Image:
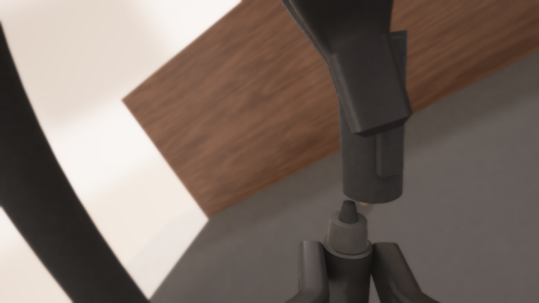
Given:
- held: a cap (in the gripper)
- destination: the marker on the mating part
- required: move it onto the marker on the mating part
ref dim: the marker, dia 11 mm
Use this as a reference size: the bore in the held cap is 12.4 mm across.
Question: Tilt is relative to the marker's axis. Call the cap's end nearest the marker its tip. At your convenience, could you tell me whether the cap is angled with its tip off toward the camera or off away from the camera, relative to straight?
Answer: Away
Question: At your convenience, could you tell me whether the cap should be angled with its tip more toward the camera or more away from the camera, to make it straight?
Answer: Toward
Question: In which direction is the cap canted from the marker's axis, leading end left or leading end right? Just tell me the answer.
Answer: right
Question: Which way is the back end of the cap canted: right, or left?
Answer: It's canted left.
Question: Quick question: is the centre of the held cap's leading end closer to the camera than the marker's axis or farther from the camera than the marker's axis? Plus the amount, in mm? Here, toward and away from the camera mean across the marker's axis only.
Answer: 5.4 mm farther
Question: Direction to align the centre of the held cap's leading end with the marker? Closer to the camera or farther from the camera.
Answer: closer
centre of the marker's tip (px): (349, 202)
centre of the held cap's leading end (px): (371, 190)
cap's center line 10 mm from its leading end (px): (371, 156)
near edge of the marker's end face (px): (348, 205)
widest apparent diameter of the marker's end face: 13 px
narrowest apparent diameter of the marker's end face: 5 px
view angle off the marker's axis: 65°
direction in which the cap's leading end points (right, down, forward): [0.12, 0.94, 0.32]
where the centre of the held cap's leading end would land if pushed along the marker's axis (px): (371, 196)
